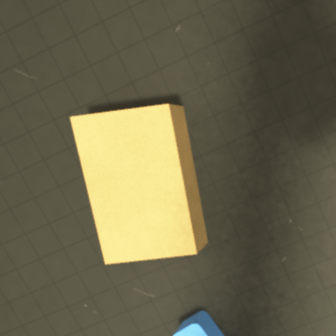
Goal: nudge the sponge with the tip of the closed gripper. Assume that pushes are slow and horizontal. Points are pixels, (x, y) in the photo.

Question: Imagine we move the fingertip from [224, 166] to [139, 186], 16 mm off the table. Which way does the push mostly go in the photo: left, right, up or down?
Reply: left

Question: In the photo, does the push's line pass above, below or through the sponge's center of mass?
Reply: Through it

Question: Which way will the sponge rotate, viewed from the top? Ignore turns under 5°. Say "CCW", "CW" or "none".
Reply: none
